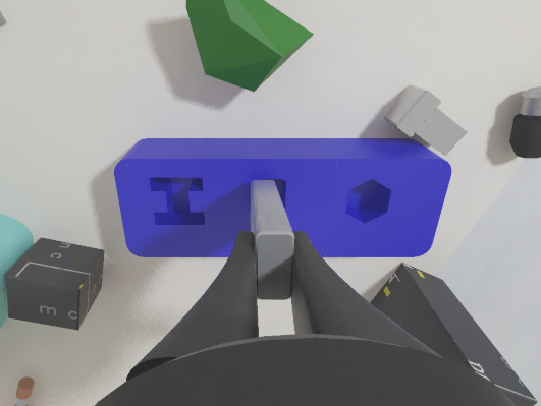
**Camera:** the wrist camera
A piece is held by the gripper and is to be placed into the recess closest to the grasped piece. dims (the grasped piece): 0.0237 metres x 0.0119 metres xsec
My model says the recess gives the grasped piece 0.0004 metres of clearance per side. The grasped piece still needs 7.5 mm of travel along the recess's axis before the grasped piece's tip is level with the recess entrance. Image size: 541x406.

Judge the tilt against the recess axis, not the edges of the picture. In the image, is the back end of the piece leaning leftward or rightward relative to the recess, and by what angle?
Rightward, 2°
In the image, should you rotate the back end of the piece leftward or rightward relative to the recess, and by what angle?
Leftward, 2°
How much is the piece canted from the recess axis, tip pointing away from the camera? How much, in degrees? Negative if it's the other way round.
8
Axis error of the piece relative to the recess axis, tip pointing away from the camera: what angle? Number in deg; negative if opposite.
8
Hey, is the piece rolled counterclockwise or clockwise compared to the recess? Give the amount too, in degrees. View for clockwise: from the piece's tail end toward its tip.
0°
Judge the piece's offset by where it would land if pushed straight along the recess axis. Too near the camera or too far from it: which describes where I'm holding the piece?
Too near the camera.
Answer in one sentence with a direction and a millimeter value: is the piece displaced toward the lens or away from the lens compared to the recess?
It is displaced 3.3 mm toward the lens.
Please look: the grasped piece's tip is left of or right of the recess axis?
Left
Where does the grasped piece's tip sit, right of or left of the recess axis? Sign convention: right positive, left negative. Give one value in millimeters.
-5.4
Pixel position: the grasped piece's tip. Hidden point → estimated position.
(262,203)
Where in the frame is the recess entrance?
(273,201)
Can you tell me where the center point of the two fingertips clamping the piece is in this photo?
(270,249)
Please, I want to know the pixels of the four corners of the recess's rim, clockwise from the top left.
(261,179), (286,179), (284,223), (260,223)
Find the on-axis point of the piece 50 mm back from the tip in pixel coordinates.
(269,240)
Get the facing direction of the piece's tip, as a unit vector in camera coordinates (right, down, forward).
[-0.01, -0.34, 0.94]
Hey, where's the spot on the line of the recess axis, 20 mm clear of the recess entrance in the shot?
(275,219)
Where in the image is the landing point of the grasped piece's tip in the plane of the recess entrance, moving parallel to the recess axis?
(261,197)
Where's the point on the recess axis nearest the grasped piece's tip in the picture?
(274,208)
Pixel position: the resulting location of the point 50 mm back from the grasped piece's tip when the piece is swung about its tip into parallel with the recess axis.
(267,257)
